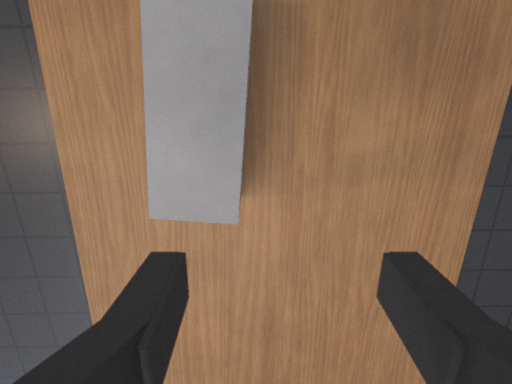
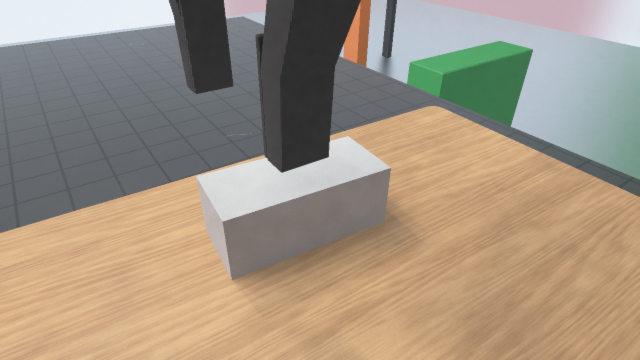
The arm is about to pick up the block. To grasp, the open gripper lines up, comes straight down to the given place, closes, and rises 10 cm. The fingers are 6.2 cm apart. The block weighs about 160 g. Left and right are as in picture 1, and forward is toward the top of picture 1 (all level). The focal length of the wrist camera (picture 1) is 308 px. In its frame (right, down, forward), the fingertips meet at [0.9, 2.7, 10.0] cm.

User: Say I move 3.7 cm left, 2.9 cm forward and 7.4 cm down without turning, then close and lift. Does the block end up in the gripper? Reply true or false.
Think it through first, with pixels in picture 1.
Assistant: Open fingertips: [141, 142] and [261, 143]
Their height above the table: 2.4 cm
Way in: clear.
The fingers overlap it by 1.6 cm from their tips.
Width at the pads: 4.6 cm
Once gripped, the pads press on it head-on.
Weight: about 160 g
Center of mass: [201, 117], 1.2 cm horizontally from the middle of where it's gripped
The pads can hold that.
Answer: true

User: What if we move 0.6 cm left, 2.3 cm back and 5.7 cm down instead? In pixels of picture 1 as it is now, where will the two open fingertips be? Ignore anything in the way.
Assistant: [201, 248] and [319, 248]

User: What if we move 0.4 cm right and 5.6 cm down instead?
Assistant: [219, 208] and [344, 208]
